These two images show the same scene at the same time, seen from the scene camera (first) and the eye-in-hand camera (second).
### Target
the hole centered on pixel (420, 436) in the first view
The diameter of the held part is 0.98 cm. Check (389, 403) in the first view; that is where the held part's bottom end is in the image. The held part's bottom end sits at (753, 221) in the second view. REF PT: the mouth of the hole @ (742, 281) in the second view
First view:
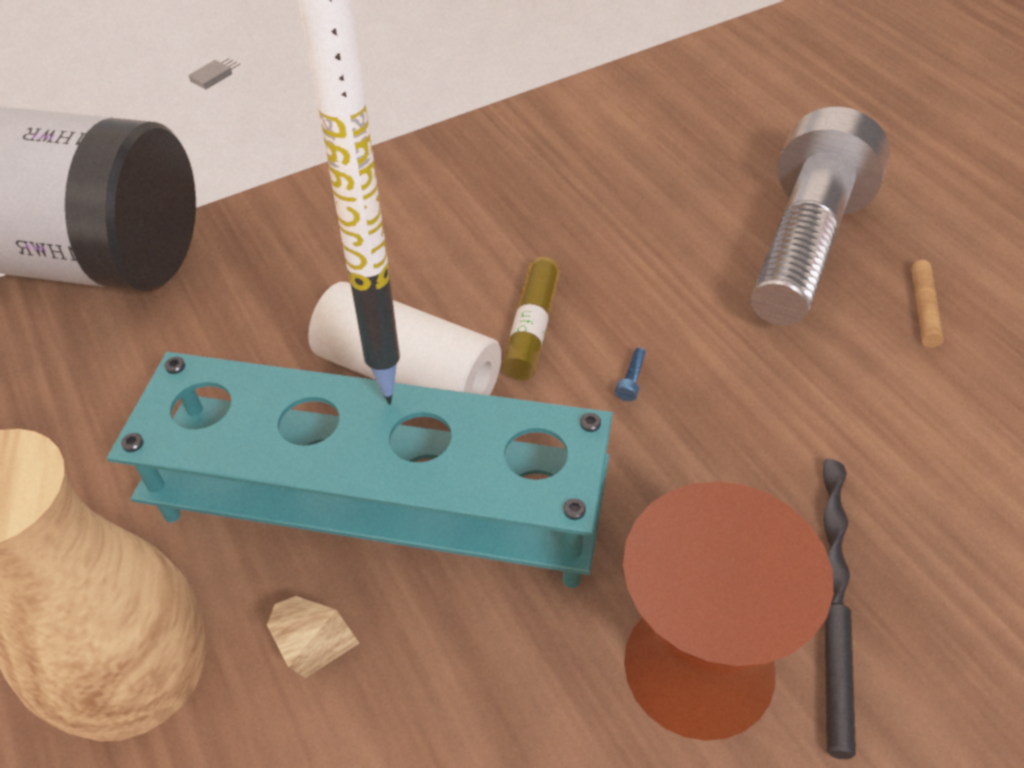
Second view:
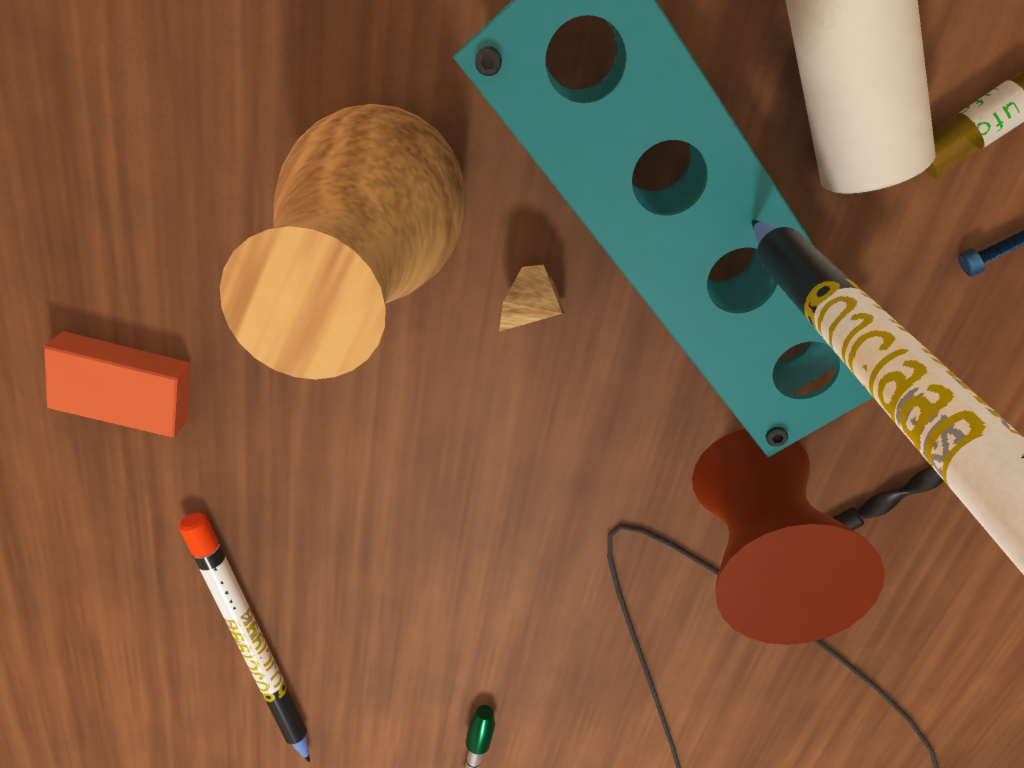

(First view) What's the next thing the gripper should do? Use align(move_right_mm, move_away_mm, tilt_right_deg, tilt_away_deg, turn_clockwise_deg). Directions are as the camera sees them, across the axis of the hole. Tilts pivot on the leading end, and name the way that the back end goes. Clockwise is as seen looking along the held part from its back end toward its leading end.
align(6.7, -13.4, -1, -1, 0)
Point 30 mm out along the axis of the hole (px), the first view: (408, 364)
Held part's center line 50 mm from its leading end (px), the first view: (368, 271)
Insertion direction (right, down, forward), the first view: [0.03, 0.64, 0.77]
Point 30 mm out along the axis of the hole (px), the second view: (778, 334)
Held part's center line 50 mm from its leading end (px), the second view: (836, 307)
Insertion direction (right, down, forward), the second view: [0.03, -0.49, 0.87]
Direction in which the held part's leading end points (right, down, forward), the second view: [0.00, -0.49, 0.87]
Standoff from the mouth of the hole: 0 mm
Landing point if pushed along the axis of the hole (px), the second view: (753, 221)
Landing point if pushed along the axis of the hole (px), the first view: (389, 404)

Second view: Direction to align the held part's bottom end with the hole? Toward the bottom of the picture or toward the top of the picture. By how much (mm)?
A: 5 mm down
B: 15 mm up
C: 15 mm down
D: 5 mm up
C

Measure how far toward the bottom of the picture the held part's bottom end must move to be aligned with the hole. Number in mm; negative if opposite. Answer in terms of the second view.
15
